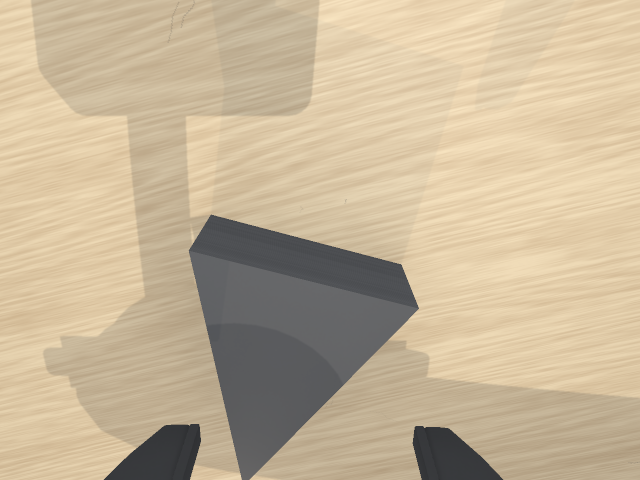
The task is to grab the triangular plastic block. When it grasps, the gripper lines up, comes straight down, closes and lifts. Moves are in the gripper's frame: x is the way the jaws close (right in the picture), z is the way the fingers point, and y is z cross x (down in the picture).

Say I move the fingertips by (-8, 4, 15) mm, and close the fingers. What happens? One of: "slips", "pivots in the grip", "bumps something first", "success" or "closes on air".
success

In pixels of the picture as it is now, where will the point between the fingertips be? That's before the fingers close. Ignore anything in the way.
(282, 403)
